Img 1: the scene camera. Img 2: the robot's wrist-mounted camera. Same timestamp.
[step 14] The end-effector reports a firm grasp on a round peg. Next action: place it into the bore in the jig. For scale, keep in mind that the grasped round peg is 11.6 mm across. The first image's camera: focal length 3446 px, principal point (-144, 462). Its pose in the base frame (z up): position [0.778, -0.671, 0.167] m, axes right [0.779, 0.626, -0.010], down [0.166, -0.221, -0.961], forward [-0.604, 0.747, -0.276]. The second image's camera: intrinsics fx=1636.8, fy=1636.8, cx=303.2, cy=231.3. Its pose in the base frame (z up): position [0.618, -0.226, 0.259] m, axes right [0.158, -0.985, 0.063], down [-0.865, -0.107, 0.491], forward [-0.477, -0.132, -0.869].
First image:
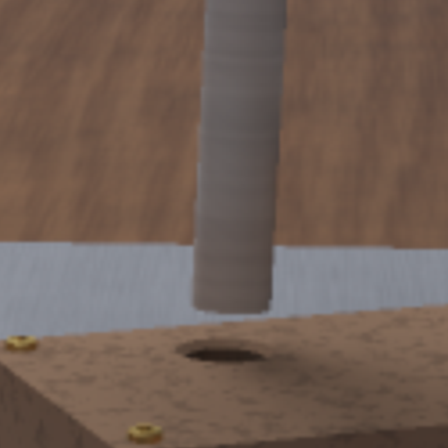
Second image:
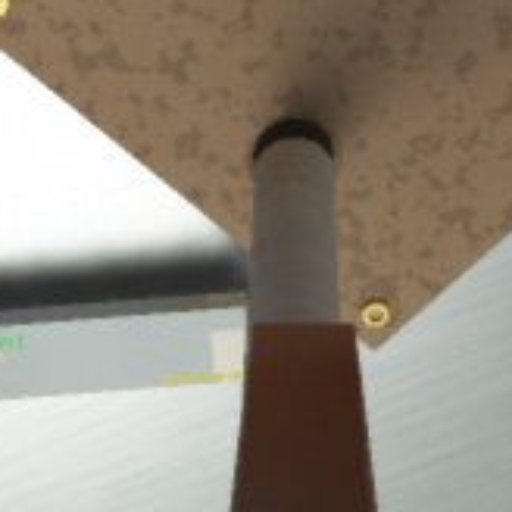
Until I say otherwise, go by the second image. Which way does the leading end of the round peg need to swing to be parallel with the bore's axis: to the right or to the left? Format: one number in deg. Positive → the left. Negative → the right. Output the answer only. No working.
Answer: 4

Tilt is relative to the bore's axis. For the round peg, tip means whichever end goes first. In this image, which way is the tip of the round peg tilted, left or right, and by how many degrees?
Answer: Right, 4 degrees

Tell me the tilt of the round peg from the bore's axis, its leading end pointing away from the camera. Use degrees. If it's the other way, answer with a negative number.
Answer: 1

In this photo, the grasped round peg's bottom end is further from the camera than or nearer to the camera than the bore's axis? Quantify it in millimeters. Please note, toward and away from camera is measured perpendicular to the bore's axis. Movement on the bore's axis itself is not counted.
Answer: Nearer, 0.7 mm
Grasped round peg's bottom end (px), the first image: (231, 307)
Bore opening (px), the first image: (225, 350)
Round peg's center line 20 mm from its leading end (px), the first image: (237, 170)
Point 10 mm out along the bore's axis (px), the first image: (226, 283)
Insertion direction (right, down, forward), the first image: [0.01, 0.96, 0.28]
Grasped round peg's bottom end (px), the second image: (294, 174)
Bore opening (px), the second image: (294, 158)
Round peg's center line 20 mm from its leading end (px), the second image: (294, 242)
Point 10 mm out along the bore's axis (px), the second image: (298, 189)
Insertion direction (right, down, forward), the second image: [-0.06, -0.49, 0.87]
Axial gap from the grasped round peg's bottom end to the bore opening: 6.5 mm
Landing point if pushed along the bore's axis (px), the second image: (292, 154)
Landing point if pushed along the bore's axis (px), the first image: (230, 350)

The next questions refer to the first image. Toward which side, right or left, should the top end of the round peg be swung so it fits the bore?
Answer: left

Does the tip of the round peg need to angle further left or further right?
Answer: Further right
